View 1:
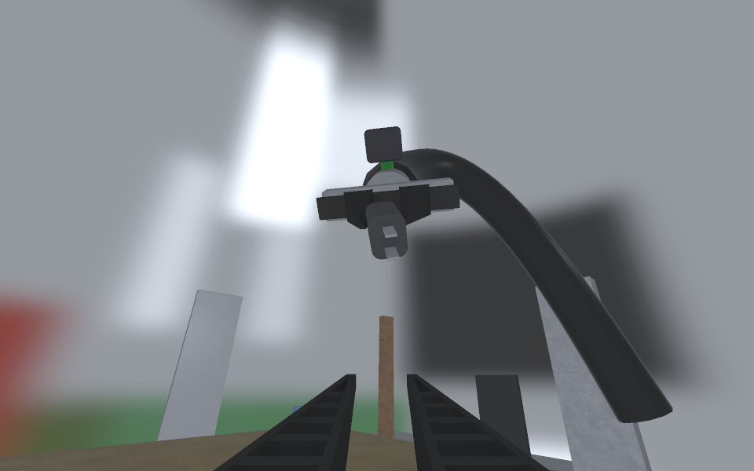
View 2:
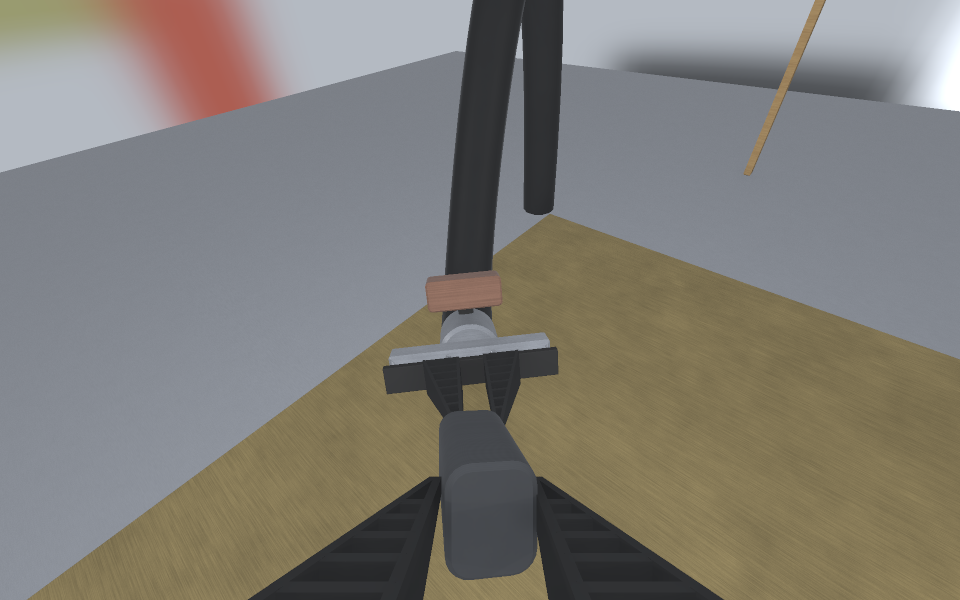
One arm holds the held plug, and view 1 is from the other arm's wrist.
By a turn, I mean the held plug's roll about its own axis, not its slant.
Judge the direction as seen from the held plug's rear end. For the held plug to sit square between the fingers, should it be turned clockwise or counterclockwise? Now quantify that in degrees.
0°
